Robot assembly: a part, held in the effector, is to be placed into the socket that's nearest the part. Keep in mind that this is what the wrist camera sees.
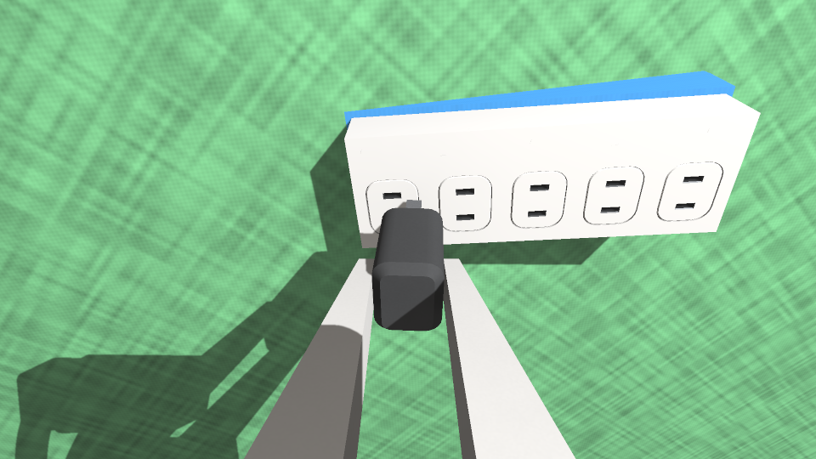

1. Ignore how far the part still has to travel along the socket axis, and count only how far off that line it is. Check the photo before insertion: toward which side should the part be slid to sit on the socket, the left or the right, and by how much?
The left, 9 mm

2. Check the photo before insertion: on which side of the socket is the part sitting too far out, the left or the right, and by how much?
The right, 9 mm

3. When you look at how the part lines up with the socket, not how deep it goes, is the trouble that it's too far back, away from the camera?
Yes

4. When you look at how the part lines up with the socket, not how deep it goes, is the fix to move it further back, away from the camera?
No

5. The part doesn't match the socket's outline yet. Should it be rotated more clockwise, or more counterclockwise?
It should be rotated more counterclockwise.

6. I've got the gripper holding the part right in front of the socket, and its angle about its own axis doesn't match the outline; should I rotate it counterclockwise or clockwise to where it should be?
Rotate it 4° counterclockwise.
